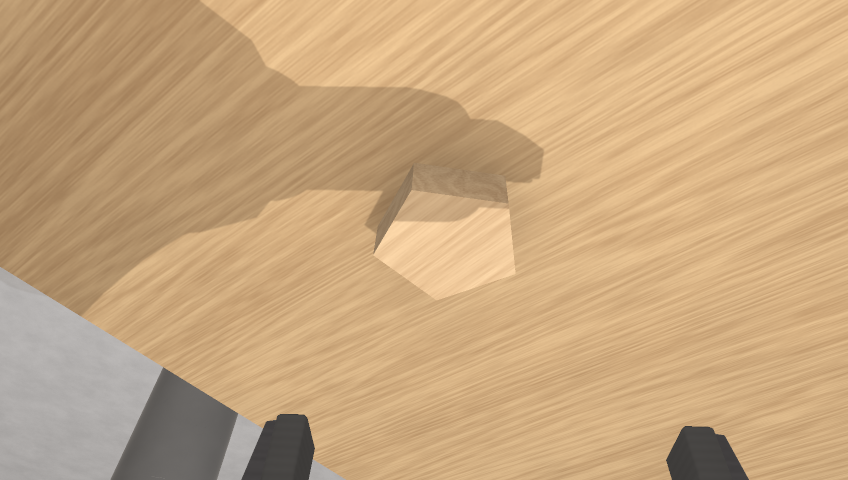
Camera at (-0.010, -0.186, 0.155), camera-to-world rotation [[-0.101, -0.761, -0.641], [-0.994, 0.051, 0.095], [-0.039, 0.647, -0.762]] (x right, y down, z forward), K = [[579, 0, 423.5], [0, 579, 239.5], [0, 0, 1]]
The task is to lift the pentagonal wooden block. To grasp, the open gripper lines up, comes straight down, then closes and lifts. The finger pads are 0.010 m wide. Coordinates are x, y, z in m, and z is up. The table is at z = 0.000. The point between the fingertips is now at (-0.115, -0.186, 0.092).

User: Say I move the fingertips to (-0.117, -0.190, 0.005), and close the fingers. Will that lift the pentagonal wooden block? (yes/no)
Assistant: yes

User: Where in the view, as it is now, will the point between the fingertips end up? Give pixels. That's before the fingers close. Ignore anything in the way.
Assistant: (490, 192)

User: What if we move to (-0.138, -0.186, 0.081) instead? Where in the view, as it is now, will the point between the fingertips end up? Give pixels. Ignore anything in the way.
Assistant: (490, 448)

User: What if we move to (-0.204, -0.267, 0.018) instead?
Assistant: (700, 384)

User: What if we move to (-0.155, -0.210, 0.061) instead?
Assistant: (577, 413)

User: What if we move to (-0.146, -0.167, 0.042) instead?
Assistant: (423, 344)

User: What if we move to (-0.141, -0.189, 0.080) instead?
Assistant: (503, 448)

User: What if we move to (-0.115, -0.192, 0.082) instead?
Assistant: (516, 397)

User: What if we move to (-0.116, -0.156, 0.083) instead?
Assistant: (351, 406)
